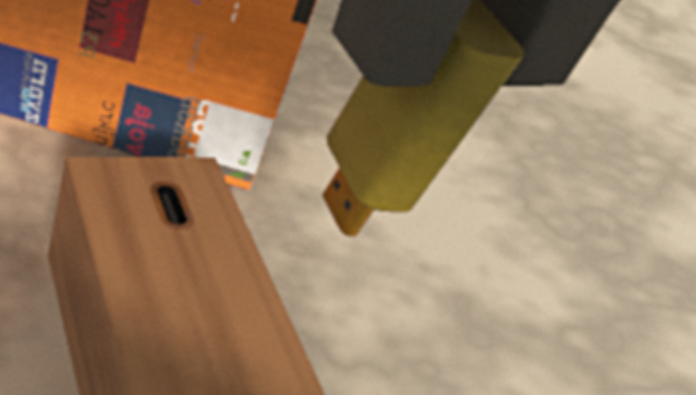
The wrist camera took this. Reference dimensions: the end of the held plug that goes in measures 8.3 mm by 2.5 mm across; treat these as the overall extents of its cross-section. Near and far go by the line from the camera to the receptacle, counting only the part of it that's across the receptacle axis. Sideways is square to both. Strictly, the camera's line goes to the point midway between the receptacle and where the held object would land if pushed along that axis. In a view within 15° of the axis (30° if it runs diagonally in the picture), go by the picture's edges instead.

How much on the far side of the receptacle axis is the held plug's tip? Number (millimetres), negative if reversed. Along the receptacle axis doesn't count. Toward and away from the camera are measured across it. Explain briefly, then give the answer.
Tip at (338, 215), receptacle at (171, 204)
Gap along the axis ≈ 8.5 mm
Pushed straight in, it lands at (317, 263)
Its miss has a component of 11.0 px towards the camera
Scale that way ≈ 4.59 px/mm
Offset = 11.0 / 4.59 = 2.4 mm
Answer: -2.4
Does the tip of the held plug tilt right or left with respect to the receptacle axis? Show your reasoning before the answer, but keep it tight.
Tip at (338, 215)
20 mm back along its center line: (423, 87)
If it were straight, that would be at (398, 81)
The difference has a component of 26.2 px right
At about 9.7 px/mm, that's 26.2 / 9.7 = 2.7 mm
Its upper end leans asin(2.7 / 20) = 8° that way, so its tip points left
Answer: Left
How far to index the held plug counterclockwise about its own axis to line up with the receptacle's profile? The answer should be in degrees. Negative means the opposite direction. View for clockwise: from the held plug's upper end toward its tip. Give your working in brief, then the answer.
Across its tip, its midline runs from (329, 214) to (347, 216)
Matched to the receptacle, that would run from (329, 214) to (347, 216)
So it's rolled about 0°
Answer: 0
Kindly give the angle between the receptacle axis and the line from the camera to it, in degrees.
52 degrees
